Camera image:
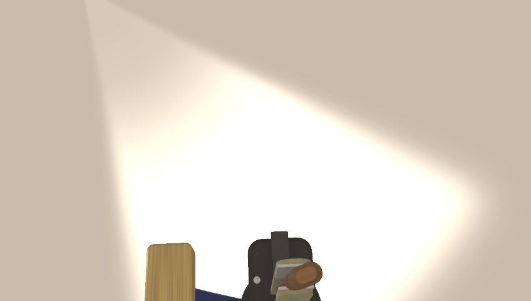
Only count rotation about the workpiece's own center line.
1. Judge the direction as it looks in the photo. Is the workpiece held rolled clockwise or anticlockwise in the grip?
Anticlockwise
